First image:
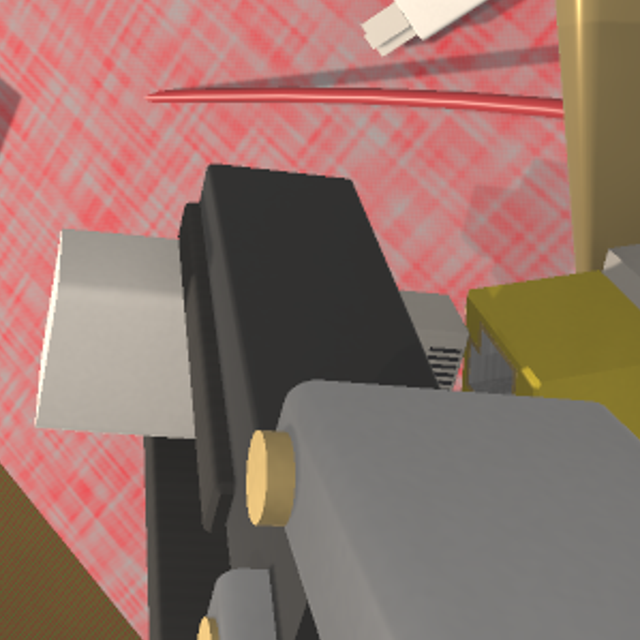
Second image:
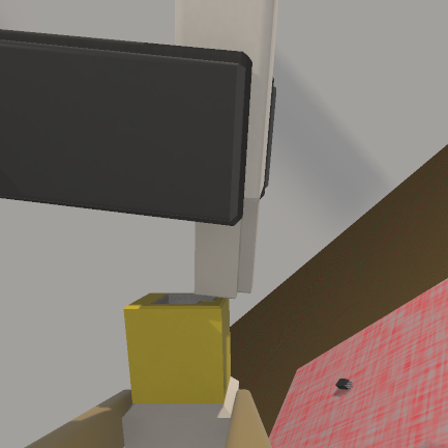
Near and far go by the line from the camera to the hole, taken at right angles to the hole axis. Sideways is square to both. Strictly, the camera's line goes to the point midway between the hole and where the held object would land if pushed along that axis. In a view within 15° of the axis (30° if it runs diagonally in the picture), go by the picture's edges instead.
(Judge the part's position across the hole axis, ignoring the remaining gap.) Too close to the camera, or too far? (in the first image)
Too far.
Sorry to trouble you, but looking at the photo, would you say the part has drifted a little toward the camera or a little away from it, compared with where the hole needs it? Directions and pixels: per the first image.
away
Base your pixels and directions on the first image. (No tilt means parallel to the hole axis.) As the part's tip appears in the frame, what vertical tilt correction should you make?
Tip tilted up
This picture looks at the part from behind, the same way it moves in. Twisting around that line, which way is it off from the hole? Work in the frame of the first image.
Clockwise.
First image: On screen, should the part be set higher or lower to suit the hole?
lower
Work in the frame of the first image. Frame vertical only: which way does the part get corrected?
Toward the bottom
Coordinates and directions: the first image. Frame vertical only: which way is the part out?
Toward the top
